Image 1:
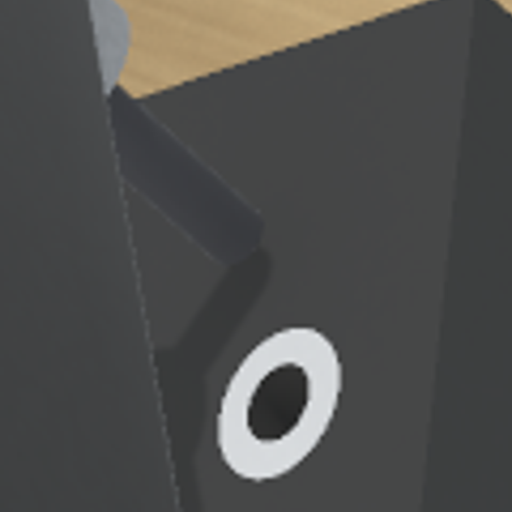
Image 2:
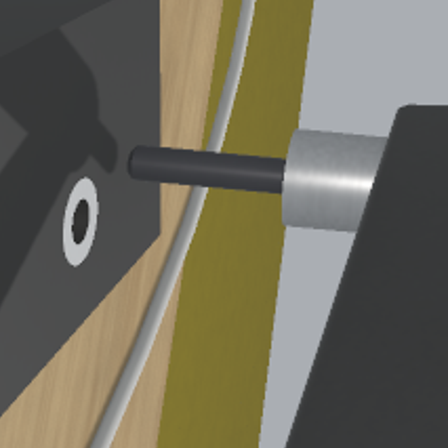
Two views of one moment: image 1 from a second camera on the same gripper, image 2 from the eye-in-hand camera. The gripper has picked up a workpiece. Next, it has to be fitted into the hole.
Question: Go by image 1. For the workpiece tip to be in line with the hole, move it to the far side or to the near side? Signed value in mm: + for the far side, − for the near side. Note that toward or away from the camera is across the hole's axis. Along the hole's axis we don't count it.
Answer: -8.5
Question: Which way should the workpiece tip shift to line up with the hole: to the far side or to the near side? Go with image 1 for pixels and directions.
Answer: Near side
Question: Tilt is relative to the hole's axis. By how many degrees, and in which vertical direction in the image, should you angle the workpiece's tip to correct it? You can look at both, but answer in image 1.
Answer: 4° up
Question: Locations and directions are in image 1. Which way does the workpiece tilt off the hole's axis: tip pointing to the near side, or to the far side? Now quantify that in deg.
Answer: Far side, 1°
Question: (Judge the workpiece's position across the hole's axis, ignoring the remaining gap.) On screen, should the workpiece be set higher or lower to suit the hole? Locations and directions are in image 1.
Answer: lower
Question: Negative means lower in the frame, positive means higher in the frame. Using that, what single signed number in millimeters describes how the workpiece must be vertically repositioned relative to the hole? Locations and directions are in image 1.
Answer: -6.4 mm
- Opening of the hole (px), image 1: [278, 402]
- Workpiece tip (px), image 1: [243, 242]
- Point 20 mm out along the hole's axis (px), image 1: [41, 236]
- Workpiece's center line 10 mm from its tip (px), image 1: [142, 151]
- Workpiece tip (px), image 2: [131, 161]
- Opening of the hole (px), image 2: [80, 221]
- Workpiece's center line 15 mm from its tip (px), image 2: [264, 174]
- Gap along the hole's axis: 1.8 mm
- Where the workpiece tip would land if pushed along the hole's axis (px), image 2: [115, 161]
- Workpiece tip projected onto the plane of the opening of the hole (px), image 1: [262, 255]
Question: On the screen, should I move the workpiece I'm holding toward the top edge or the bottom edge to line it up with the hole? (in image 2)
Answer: bottom
